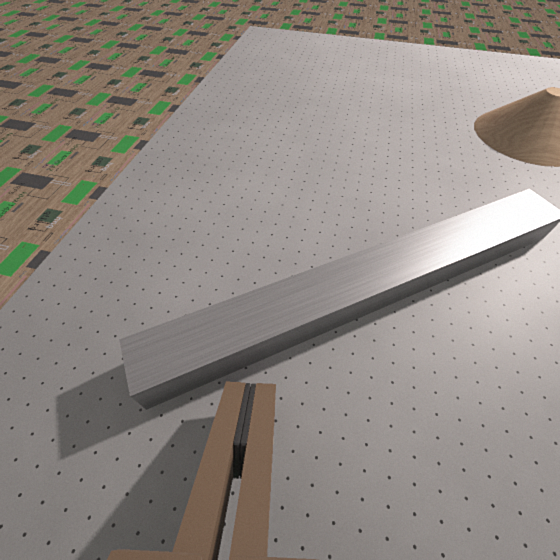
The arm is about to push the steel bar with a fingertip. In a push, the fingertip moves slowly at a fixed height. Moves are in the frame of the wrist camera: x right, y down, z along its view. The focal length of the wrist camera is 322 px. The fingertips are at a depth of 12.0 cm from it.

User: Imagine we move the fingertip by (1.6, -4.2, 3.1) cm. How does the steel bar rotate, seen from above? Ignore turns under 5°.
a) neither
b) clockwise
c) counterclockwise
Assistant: b

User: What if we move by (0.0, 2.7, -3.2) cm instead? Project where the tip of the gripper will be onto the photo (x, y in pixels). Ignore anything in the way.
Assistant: (240, 539)

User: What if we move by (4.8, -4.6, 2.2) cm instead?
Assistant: (364, 273)
